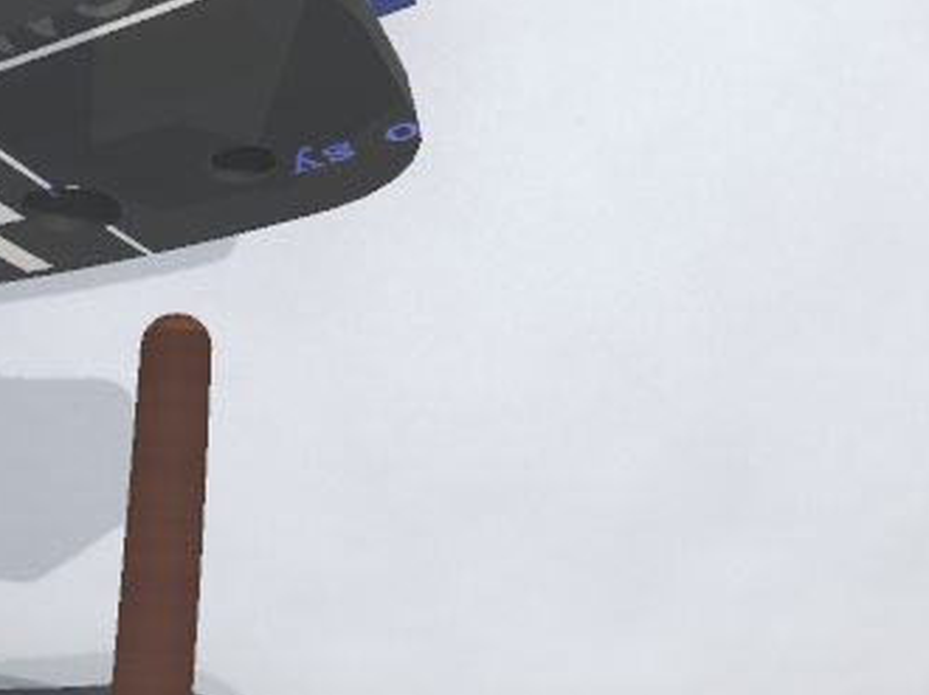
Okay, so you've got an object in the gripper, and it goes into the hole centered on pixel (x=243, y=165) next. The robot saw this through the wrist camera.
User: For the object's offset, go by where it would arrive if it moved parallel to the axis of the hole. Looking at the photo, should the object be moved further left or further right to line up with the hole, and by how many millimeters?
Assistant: Further right, 6.3 mm
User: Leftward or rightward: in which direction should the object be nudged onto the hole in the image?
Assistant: Rightward
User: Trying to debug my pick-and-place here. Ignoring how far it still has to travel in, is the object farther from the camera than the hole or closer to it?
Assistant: Farther
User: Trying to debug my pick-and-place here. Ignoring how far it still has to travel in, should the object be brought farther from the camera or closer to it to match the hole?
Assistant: Closer
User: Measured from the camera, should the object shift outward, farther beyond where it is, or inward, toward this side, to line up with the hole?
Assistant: Inward
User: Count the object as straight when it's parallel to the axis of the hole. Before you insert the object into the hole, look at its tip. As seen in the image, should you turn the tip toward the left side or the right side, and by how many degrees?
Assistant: The left side, 4 degrees
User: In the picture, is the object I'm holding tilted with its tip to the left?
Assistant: No
